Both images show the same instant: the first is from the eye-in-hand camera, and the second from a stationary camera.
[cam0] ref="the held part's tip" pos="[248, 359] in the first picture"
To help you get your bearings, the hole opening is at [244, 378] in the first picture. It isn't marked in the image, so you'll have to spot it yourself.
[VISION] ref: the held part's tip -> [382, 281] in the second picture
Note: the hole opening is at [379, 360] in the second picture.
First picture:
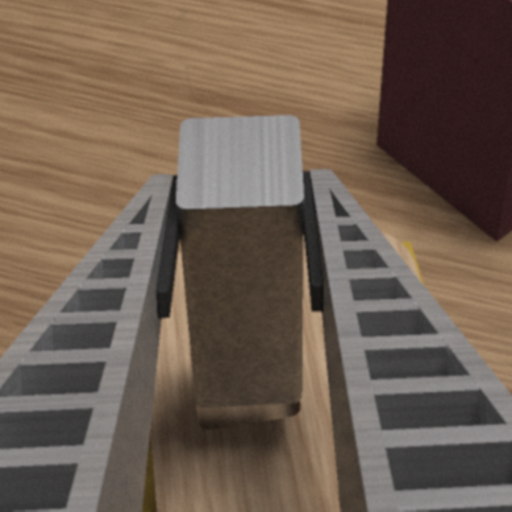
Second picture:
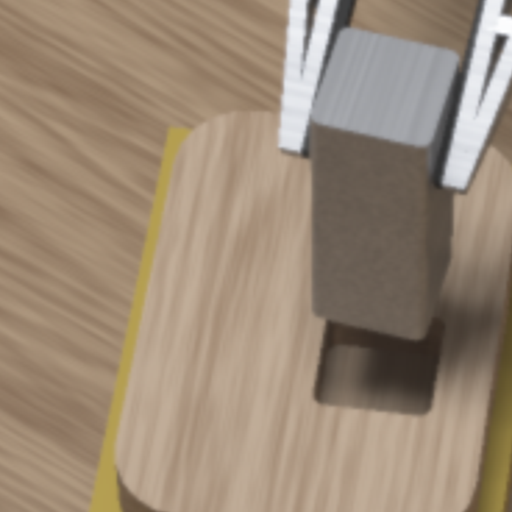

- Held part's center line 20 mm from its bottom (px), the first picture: [245, 282]
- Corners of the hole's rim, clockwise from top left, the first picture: [189, 343], [285, 329], [302, 414], [199, 431]
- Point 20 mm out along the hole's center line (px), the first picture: [242, 307]
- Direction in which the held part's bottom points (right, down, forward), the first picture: [-0.03, 0.78, 0.63]
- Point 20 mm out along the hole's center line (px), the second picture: [378, 283]
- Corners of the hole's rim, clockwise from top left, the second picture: [328, 304], [446, 318], [430, 417], [310, 403]
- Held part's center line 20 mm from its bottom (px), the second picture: [383, 201]
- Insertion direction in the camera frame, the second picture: [0.00, 0.59, 0.81]
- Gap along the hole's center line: 13.0 mm
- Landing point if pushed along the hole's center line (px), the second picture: [382, 331]
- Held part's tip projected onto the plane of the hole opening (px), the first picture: [249, 403]
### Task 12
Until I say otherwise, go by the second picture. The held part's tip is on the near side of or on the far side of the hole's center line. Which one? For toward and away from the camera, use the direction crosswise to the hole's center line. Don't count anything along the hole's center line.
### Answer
Far side
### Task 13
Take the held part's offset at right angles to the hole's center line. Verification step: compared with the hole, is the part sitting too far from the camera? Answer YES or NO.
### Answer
YES
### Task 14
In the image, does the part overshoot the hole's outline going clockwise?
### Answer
Yes.
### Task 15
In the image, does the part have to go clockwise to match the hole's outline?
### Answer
No.
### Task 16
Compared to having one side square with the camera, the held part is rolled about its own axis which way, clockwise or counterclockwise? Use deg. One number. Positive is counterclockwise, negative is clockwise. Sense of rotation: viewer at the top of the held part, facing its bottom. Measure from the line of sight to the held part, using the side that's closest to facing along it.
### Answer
-15
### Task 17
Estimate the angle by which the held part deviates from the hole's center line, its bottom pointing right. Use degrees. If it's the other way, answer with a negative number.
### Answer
-1
